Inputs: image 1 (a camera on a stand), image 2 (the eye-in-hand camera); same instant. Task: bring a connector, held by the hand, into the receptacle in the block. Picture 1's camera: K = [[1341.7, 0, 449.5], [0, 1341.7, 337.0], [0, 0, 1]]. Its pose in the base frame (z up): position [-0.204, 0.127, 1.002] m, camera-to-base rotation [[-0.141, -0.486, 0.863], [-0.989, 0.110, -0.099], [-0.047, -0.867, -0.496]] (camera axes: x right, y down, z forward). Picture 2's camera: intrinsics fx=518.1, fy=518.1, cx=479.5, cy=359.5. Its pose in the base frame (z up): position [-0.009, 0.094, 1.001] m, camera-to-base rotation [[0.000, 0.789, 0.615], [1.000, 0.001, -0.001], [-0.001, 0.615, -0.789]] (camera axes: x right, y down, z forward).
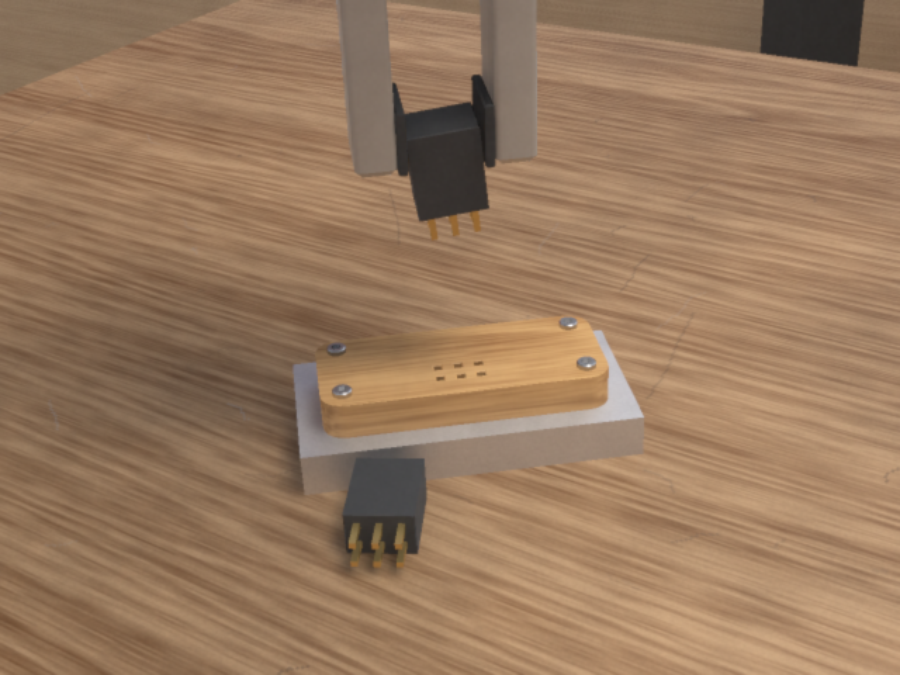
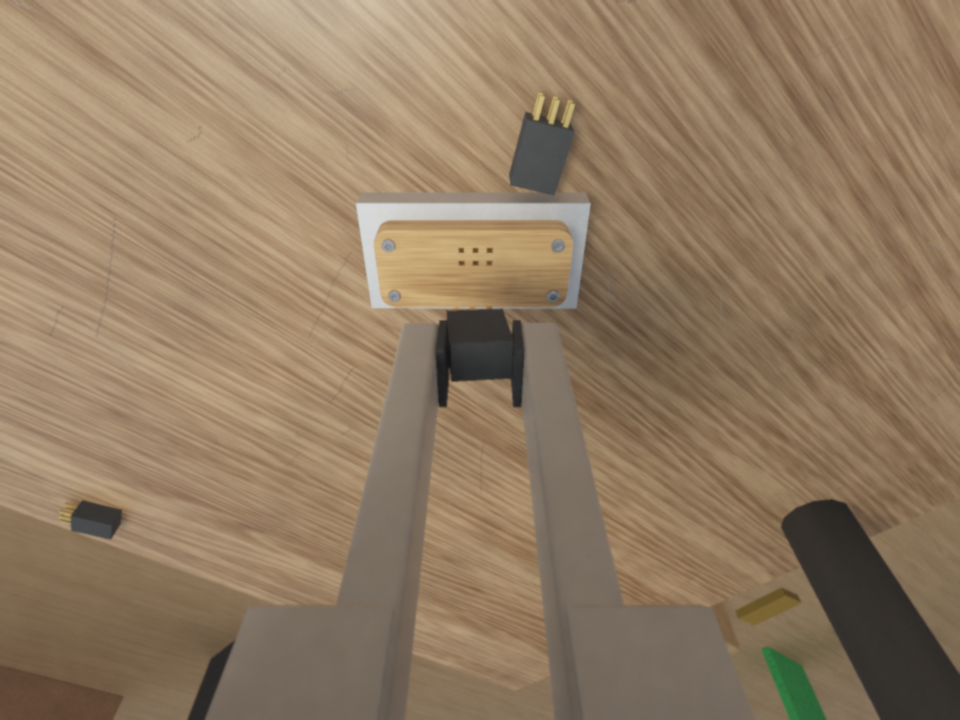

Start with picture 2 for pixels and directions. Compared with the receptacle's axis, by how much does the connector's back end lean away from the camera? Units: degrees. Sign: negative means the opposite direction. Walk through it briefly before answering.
Tip at (472, 317)
20 mm back along its center line: (478, 346)
If it were straight, that would be at (471, 357)
The difference has a component of 10.3 px nearer to the camera
At about 2.93 px/mm, that's 10.3 / 2.93 = 3.5 mm
Its back end leans asin(3.5 / 20) = 10° that way, so its tip points further from the camera
=> -10
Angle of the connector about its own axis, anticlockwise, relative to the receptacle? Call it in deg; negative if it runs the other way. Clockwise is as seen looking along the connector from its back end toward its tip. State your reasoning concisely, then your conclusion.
Across its tip, its midline runs from (453, 317) to (491, 316)
Matched to the receptacle, that would run from (453, 317) to (491, 316)
So it's rolled about 0°
=> 0
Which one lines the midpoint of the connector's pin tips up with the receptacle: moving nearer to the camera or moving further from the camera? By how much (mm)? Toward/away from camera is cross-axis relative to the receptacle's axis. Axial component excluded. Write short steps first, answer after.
Picture 2: tip at (472, 317), receptacle at (475, 257)
Picture 1: tip at (454, 227), receptacle at (459, 370)
Let g be the gap along the axis, d the offset away from picture 2's camera, and s the offset to the right in picture 2
s ≈ -0.6 mm
In picture 2 it looks 17.9 mm out along the axis: 0.45 g + 0.89 d = 17.9
In picture 1 it looks 33.3 mm out along the axis: 0.86 g + 0.51 d - 0.05 s = 33.3
Solving: g = 38.2 mm, d = 0.8 mm
=> 0.8 mm nearer
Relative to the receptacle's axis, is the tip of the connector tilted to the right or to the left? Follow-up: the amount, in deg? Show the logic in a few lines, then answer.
Tip at (472, 317)
20 mm back along its center line: (478, 346)
If it were straight, that would be at (471, 357)
The difference has a component of 6.8 px to the right
At about 3.67 px/mm, that's 6.8 / 3.67 = 1.9 mm
Its back end leans asin(1.9 / 20) = 5° that way, so its tip points to the left
=> 5° left
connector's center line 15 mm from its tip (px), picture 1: (446, 174)
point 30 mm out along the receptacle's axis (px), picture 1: (453, 261)
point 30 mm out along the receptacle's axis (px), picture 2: (474, 300)
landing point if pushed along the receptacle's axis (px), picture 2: (473, 259)
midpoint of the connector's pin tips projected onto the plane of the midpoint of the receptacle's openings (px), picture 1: (461, 368)
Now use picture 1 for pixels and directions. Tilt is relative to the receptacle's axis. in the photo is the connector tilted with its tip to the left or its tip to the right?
right
